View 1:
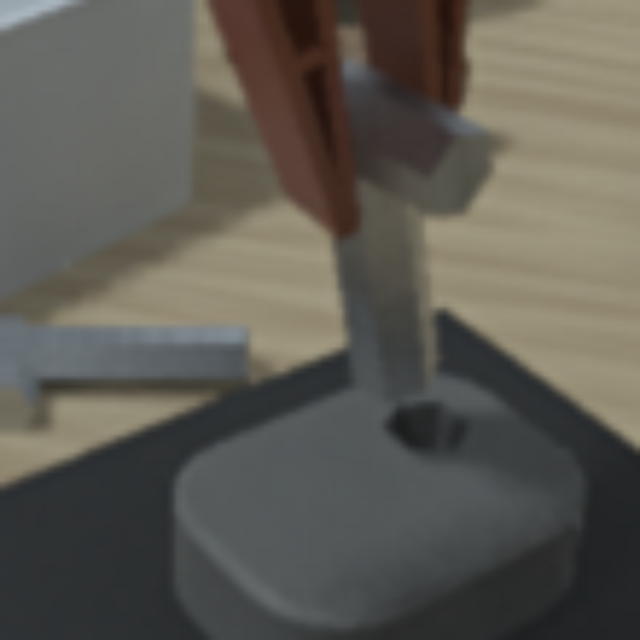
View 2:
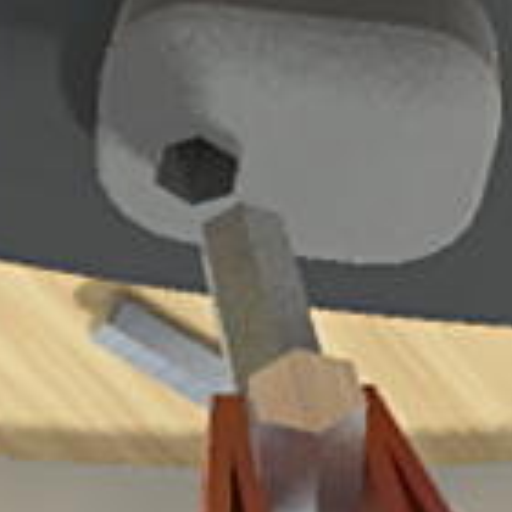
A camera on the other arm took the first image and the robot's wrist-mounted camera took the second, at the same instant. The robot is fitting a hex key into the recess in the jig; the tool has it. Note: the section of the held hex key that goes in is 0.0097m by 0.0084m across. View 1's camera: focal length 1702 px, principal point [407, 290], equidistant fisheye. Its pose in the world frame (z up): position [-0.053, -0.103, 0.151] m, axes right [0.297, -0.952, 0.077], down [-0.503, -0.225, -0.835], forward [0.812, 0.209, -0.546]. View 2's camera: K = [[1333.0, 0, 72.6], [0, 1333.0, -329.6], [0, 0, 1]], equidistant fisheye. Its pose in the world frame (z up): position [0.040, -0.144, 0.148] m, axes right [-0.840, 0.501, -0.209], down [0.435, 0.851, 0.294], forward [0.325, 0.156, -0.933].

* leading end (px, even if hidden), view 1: [396, 374]
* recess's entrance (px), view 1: [426, 426]
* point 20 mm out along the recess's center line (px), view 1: [441, 280]
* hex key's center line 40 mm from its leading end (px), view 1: [358, 87]
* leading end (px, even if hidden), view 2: [241, 233]
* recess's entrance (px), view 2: [195, 171]
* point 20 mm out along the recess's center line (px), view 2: [168, 292]
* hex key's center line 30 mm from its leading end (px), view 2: [292, 440]
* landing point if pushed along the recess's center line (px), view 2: [250, 173]
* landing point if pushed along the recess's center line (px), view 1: [389, 448]
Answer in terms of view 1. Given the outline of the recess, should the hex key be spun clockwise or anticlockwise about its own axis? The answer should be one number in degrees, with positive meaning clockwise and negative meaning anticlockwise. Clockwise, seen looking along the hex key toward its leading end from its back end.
7
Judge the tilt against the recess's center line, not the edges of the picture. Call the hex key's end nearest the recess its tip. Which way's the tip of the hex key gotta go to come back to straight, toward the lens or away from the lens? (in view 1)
Toward
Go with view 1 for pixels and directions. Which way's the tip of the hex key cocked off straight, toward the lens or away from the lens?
Away
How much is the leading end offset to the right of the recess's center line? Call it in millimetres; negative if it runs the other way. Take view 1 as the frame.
-4
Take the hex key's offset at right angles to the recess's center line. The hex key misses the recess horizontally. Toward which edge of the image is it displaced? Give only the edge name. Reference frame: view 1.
left
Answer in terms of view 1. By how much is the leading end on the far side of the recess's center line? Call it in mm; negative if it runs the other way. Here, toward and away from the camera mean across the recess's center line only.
-5
